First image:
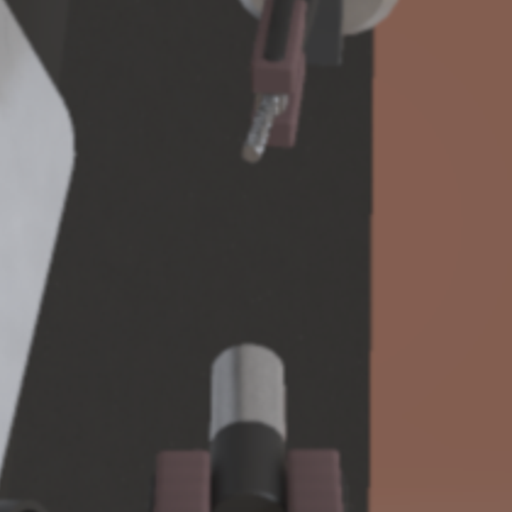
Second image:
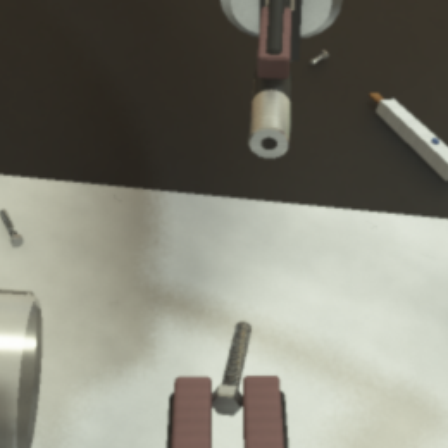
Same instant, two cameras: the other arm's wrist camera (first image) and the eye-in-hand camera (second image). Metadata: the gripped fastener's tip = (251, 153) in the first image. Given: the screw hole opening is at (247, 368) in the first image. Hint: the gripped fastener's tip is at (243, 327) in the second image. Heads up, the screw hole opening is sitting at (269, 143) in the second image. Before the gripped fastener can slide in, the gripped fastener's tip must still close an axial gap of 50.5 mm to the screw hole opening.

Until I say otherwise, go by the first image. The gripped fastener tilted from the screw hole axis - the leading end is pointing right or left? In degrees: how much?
11° left
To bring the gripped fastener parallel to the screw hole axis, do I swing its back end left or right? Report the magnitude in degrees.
11° left
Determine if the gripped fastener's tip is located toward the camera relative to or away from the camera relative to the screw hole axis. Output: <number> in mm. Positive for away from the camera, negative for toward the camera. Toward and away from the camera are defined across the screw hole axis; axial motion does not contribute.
+3
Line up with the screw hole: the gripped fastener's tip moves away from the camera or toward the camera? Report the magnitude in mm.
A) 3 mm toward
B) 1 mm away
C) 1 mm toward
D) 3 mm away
A
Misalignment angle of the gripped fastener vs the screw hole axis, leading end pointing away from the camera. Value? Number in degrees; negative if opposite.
-6
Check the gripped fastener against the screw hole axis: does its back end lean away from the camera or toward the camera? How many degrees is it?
6° away
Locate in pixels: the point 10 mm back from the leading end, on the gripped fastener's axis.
(262, 123)
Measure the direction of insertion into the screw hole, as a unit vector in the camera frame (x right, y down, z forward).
[0.03, 0.61, -0.79]
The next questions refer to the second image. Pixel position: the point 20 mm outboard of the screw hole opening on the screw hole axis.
(265, 209)
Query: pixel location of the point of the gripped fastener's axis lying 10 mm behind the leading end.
(234, 365)
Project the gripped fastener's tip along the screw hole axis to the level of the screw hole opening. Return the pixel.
(256, 141)
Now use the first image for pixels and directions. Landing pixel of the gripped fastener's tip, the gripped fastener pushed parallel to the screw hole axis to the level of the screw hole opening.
(252, 384)
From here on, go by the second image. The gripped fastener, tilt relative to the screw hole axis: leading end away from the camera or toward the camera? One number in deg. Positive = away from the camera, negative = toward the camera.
+10
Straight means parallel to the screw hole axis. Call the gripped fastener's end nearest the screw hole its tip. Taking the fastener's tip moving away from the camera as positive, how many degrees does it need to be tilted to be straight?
-10°
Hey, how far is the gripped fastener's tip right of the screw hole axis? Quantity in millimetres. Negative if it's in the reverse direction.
-3
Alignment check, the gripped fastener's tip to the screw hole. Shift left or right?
Right
